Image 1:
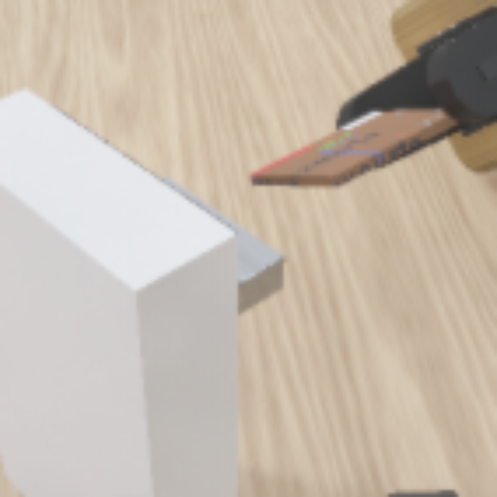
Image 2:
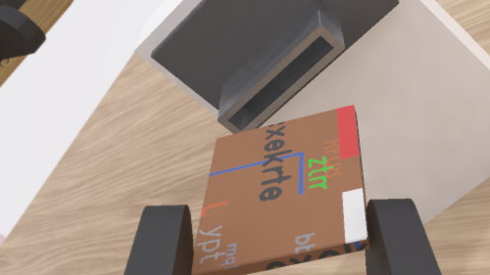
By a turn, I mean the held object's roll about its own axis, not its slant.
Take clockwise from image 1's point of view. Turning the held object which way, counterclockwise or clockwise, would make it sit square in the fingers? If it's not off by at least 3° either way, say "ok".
counterclockwise
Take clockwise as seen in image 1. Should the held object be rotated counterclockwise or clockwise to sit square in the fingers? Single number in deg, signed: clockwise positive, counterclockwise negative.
-17
